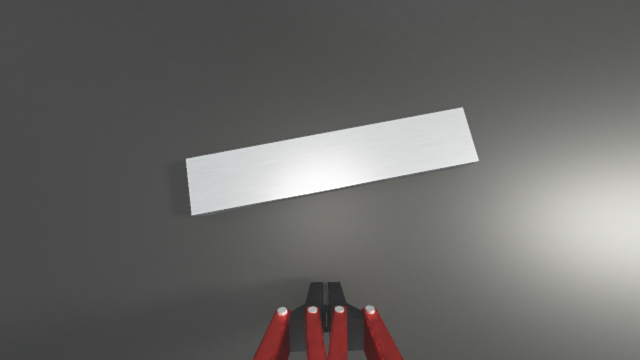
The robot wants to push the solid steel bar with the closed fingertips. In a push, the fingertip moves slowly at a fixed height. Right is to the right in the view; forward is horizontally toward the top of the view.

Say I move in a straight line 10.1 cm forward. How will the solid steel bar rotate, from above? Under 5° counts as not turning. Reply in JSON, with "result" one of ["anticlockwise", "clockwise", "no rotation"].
{"result": "clockwise"}
